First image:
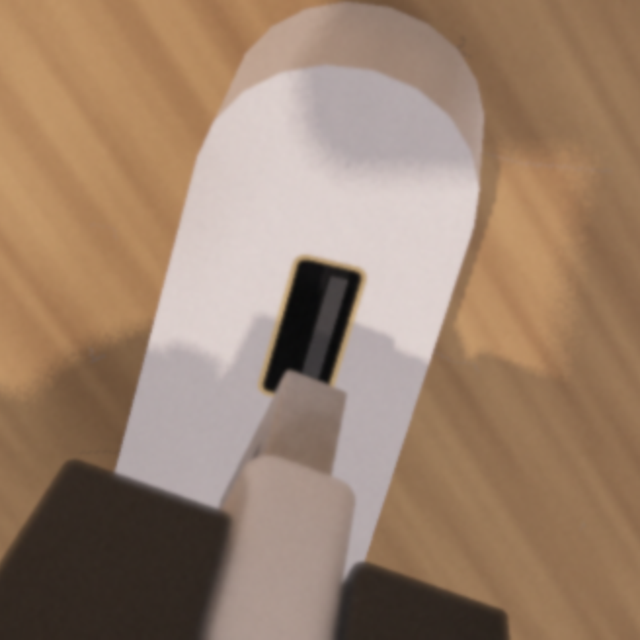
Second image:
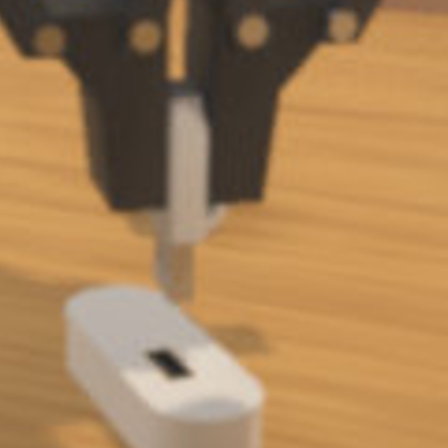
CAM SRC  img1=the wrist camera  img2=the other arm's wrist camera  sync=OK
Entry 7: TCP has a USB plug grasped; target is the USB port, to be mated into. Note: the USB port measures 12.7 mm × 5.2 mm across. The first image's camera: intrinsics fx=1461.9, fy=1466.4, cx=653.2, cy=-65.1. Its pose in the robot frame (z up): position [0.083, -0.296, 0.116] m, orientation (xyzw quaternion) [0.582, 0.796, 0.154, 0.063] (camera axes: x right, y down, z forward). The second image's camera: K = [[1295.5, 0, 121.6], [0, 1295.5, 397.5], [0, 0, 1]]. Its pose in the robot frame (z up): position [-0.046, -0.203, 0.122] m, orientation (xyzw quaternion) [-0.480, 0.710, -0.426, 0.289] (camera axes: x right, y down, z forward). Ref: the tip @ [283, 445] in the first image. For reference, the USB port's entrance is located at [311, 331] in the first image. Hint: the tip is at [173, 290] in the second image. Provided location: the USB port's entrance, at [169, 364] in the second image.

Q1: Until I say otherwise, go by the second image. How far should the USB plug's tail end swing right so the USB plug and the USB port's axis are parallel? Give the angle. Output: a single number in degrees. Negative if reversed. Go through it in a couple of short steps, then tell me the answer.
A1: Tip at [173, 290]
30 mm back along its center line: [176, 128]
If it were straight, that would be at [176, 128]
The difference has a component of 0.0 px left
At about 5.87 px/mm, that's 0.0 / 5.87 = 0.0 mm
Its tail end leans asin(0.0 / 30) = 0° that way
Answer: 0

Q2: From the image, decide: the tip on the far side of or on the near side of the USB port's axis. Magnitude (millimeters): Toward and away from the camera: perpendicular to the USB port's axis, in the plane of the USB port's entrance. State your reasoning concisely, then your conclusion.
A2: The second image: tip at [173, 290], USB port at [169, 364]
The first image: tip at [283, 445], USB port at [311, 331]
Let g be the gap along the axis, d the offset away from the second image's camera, and s the offset to the right in the second image
s ≈ 0.5 mm
In the second image it looks 13.4 mm out along the axis: 0.89 g + 0.45 d = 13.4
In the first image it looks 7.8 mm out along the axis: 0.56 g + 0.74 d - 0.37 s = 7.8
Solving: g = 15.6 mm, d = -1.0 mm
Answer: near side, 1.0 mm

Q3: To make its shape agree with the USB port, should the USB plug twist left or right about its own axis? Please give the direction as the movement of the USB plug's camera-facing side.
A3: right
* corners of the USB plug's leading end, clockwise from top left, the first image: [288, 367], [348, 390], [279, 521], [219, 499]
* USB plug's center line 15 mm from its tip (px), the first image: [244, 607]
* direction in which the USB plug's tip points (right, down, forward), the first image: [-0.08, -0.32, 0.94]
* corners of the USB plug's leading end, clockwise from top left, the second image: [153, 279], [176, 277], [193, 302], [169, 304]
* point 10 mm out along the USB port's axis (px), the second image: [170, 315]
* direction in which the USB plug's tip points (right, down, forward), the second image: [0.00, 0.88, 0.47]
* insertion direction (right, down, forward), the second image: [0.00, 0.88, 0.47]
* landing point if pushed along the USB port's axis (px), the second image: [171, 366]
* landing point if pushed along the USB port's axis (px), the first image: [314, 320]

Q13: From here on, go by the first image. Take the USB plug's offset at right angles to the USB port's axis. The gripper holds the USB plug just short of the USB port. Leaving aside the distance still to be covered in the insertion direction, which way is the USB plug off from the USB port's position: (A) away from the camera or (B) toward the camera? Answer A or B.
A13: B
